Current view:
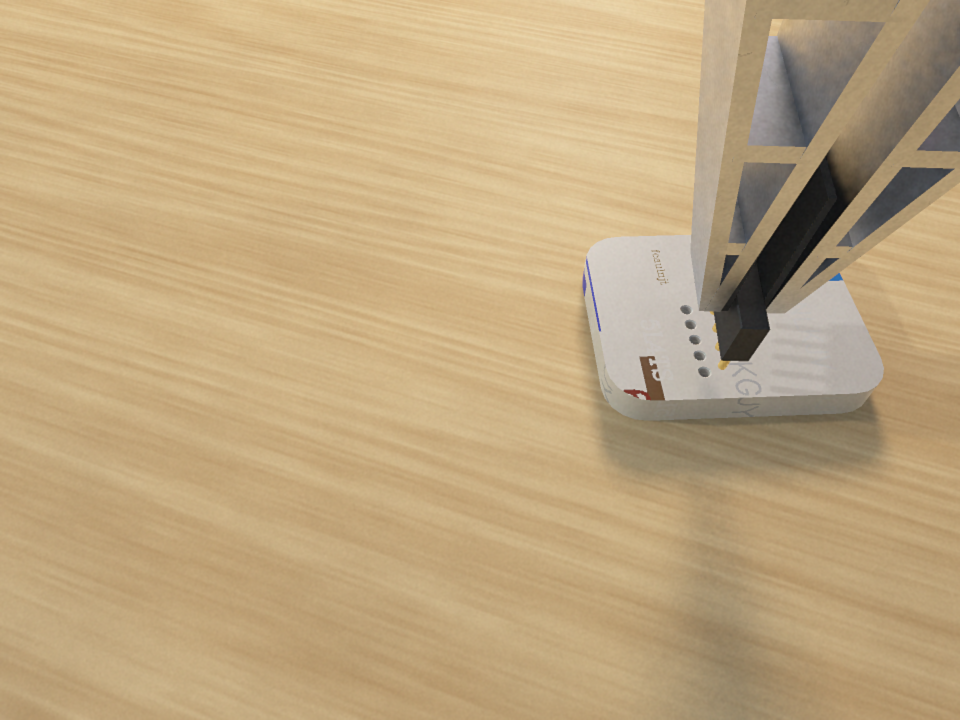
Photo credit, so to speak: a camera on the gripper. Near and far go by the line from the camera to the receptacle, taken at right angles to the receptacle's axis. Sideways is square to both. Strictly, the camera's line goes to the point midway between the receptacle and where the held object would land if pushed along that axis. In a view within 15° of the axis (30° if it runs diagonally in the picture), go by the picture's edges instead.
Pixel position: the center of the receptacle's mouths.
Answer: x=695, y=339
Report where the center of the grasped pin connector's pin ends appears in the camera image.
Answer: x=716, y=329
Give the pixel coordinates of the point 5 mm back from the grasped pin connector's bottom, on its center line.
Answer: x=722, y=318
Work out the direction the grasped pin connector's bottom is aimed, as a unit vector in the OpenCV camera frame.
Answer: [-0.01, 0.49, 0.87]
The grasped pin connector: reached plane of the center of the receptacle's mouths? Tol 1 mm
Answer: no
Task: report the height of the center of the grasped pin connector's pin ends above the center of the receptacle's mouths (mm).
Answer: 9 mm
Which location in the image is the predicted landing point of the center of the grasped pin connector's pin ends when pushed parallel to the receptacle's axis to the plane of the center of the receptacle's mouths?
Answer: x=706, y=352
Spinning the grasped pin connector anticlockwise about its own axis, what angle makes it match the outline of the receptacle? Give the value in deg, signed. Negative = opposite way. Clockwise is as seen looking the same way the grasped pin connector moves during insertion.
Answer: 4
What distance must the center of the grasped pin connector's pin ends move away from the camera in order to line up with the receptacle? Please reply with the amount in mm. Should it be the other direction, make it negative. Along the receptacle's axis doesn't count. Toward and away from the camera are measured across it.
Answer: 3
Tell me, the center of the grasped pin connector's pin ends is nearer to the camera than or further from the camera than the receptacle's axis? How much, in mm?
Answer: nearer, 3 mm
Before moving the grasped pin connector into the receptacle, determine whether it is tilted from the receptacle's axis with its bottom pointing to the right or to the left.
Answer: left
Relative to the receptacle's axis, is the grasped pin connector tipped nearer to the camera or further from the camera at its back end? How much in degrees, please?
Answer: nearer, 7°
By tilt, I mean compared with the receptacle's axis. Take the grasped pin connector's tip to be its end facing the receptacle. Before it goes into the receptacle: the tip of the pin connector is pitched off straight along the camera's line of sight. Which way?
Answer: Away from the lens
